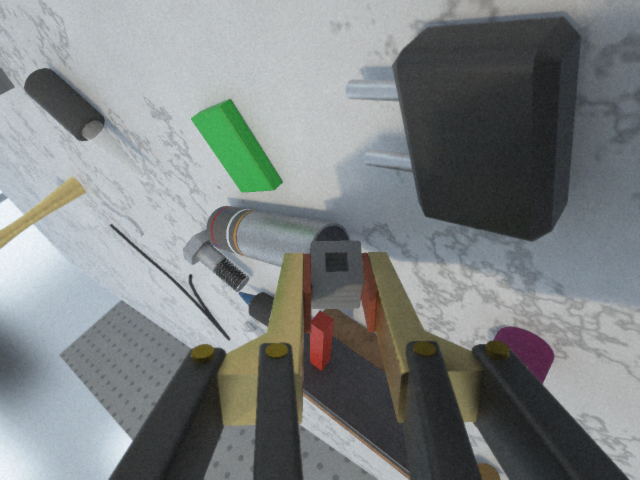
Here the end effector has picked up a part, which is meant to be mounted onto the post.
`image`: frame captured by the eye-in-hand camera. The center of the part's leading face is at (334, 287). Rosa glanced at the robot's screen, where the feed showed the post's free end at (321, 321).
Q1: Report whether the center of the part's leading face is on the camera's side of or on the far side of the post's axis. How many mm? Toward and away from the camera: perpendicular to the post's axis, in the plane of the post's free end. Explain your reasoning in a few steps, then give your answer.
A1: Leading end at (334, 287), post at (321, 321)
Gap along the axis ≈ 19.3 mm
Pushed straight on, it lands at (332, 313)
Its miss has a component of 8.8 px away from the camera
Scale that way ≈ 2.5 px/mm
Offset = 8.8 / 2.5 = 3.5 mm
So: far side, 3.5 mm
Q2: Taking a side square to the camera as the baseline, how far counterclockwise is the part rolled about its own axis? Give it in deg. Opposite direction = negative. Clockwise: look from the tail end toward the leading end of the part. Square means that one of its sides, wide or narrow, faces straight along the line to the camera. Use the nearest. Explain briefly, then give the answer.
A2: Across its leading end, its midline runs from (311, 288) to (358, 287)
Square to the camera, that would run from (311, 285) to (358, 290)
So it's rolled about 6° counterclockwise
So: 6
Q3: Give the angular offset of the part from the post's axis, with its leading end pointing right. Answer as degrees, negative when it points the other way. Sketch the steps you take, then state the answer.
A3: Leading end at (334, 287)
10 mm back along its center line: (335, 272)
If it were straight, that would be at (335, 272)
The difference has a component of 0.0 px right
At about 3.16 px/mm, that's 0.0 / 3.16 = 0.0 mm
Its tail end leans asin(0.0 / 10) = 0° that way
So: 0
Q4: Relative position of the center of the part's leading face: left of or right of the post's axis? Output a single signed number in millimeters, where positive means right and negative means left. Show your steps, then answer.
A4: Leading end at (334, 287), post at (321, 321)
Gap along the axis ≈ 19.3 mm
Pushed straight on, it lands at (332, 313)
Its miss has a component of 10.3 px right
Scale that way ≈ 2.71 px/mm
Offset = 10.3 / 2.71 = 3.8 mm
So: 3.8
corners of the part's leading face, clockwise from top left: (310, 268), (356, 267), (359, 309), (311, 309)
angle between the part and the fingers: 59°
